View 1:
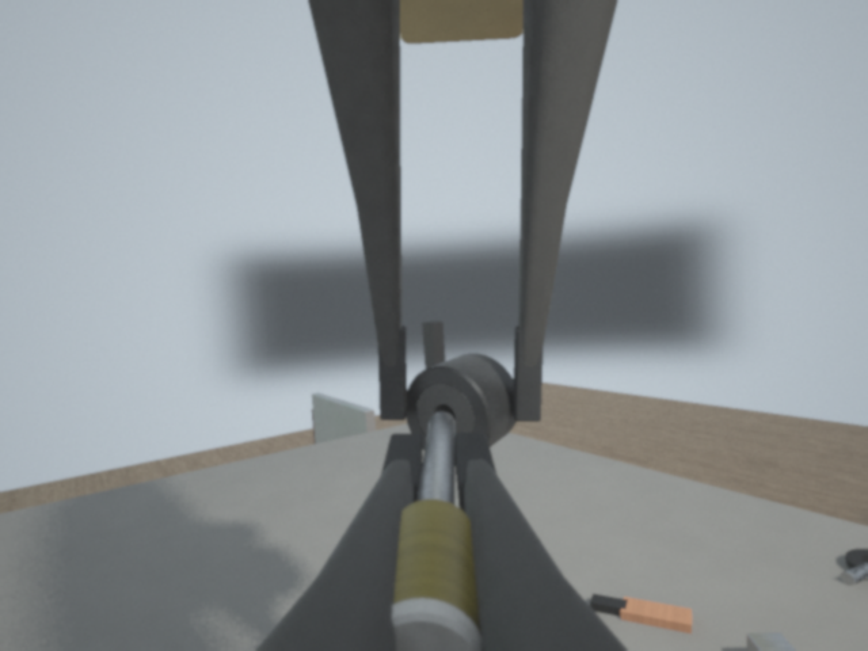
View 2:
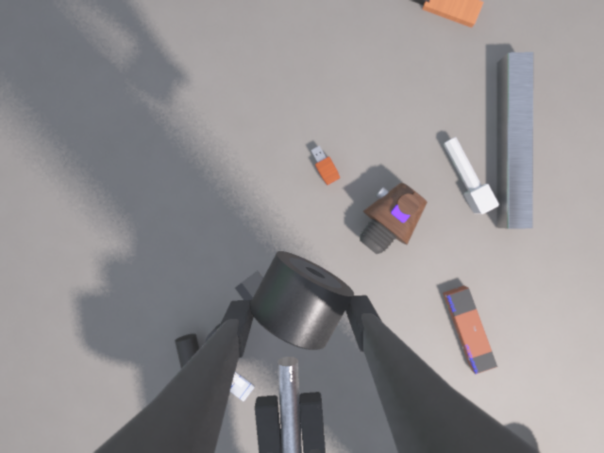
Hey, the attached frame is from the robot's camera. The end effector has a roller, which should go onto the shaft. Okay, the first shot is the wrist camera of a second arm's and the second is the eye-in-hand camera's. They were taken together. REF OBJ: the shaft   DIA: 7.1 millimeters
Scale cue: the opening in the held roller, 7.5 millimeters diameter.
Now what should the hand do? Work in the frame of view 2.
Tilt the roller's back end 30° to the left and 3° away from the viewer, pivoting on its leading end. Move the roller 1.7 mm toward the viewer. Then guide it straight on.
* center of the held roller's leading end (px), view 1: x=444, y=416
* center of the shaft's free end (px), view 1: x=442, y=424
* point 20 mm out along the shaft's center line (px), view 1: x=443, y=403
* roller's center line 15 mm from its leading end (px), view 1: x=468, y=402
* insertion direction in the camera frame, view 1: [-0.04, 0.14, -0.99]
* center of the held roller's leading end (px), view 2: x=287, y=324
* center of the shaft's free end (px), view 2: x=287, y=361
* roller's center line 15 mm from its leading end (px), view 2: x=307, y=287
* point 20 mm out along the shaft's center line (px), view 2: x=285, y=305
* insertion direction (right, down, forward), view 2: [0.04, 0.99, 0.11]
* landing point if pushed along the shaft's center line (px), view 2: x=288, y=359
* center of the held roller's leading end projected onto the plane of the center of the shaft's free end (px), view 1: x=443, y=430
